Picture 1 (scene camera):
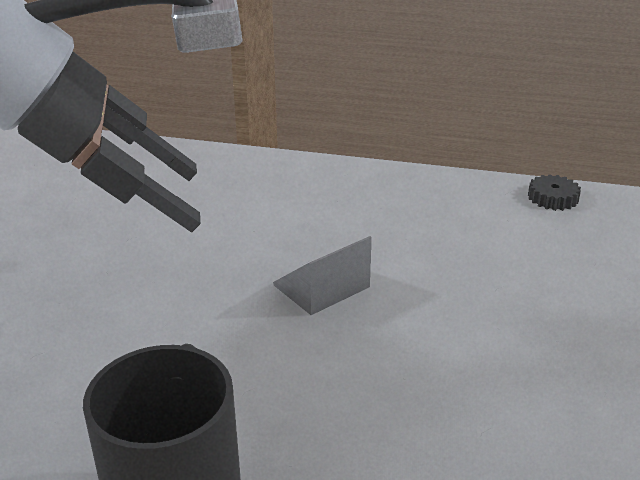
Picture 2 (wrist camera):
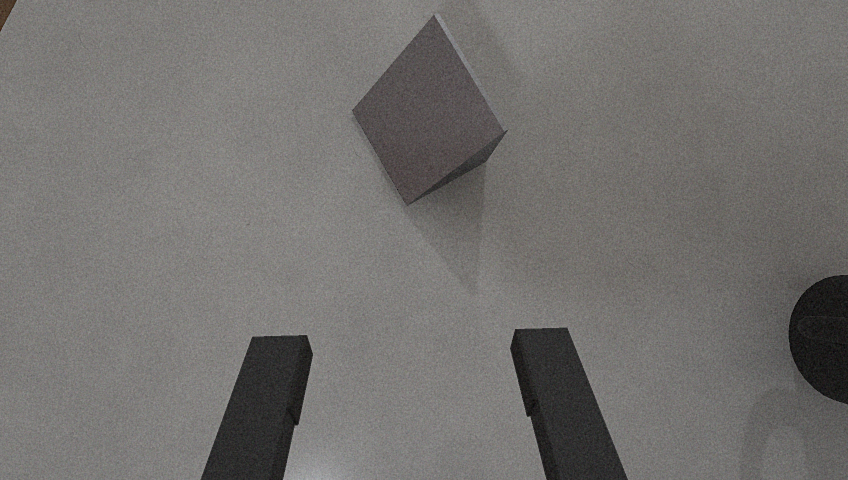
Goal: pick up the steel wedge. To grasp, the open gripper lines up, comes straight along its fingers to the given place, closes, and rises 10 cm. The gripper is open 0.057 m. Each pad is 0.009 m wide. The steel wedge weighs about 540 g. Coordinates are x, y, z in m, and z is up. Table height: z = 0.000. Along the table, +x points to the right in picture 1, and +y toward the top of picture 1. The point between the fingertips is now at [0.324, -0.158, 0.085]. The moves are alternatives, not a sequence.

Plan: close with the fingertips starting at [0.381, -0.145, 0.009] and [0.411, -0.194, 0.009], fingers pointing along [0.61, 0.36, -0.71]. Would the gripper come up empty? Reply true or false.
true

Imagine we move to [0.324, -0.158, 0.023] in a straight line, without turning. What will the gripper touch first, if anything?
Nothing

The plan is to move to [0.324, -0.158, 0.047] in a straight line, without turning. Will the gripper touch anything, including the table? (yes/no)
no

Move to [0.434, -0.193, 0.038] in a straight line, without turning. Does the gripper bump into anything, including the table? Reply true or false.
true
